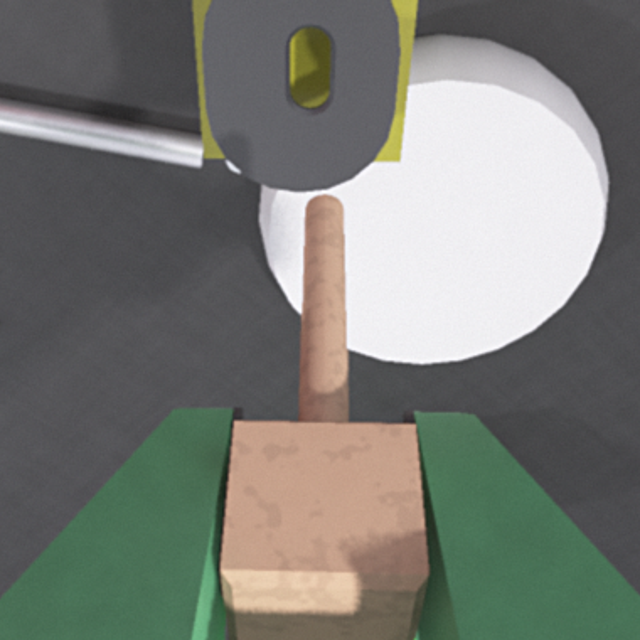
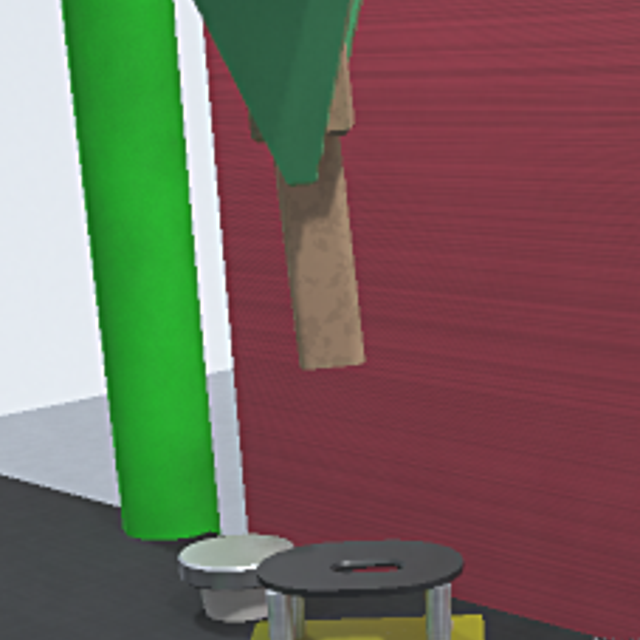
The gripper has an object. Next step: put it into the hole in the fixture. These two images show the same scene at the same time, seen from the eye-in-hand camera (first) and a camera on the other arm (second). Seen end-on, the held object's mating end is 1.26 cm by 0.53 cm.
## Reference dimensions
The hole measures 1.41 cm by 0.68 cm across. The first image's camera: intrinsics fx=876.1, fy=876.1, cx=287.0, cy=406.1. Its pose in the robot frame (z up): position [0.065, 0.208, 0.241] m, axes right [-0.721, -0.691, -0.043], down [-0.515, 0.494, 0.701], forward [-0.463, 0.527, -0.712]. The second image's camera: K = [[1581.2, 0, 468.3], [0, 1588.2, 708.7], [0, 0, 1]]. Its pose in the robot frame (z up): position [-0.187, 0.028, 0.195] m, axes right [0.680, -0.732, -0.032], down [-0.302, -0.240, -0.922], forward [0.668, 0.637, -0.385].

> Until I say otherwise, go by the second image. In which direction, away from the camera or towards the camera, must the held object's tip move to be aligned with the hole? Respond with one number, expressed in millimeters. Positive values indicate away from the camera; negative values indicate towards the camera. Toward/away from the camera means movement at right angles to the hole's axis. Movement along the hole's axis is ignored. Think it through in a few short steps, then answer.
The second image: tip at (332, 364), hole at (368, 565)
The first image: tip at (323, 232), hole at (310, 71)
Let g be the gap along the axis, d the offset away from the second image's camera, and s the offset to the right in the second image
s ≈ -4.6 mm
In the second image it looks 38.7 mm out along the axis: 0.95 g + 0.3 d = 38.7
In the first image it looks 3.1 mm across the axis (right is positive): -0.99 d - 0.11 s = 3.1
Solving: g = 41.6 mm, d = -2.6 mm
=> 2.6

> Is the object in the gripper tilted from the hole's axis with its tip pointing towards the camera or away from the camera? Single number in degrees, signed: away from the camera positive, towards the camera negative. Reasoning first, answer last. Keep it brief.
If it were straight, the object would be seen about 80° from end-on
It's seen about 79° from end-on
Its rear end leans 80 - 79 = 1° towards the camera, so its tip points away from the camera
=> 1

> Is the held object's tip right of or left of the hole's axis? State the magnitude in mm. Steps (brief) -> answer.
Tip at (332, 364), hole at (368, 565)
Gap along the axis ≈ 41.4 mm
Pushed straight in, it lands at (345, 571)
Its miss has a component of 22.5 px left
Scale that way ≈ 4.93 px/mm
Offset = 22.5 / 4.93 = 4.6 mm
=> 4.6 mm left

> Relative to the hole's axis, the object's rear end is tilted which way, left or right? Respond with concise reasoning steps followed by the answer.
Tip at (332, 364)
30 mm back along its center line: (312, 201)
If it were straight, that would be at (322, 200)
The difference has a component of 9.1 px left
At about 5.43 px/mm, that's 9.1 / 5.43 = 1.7 mm
Its rear end leans asin(1.7 / 30) = 3° that way, so its tip points right
=> left
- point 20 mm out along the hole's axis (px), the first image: (306, 128)
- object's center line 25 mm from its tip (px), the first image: (323, 361)
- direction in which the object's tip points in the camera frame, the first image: [0.03, -0.74, 0.67]
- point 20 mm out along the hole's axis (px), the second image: (362, 469)
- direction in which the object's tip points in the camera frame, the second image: [0.09, 0.91, 0.40]
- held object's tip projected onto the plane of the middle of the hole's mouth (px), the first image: (327, 97)

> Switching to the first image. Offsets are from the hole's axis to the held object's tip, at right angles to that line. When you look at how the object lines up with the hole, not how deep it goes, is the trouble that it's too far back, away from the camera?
Yes

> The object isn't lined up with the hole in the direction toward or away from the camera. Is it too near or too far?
Too far

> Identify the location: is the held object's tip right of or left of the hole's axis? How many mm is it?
3.0 mm right
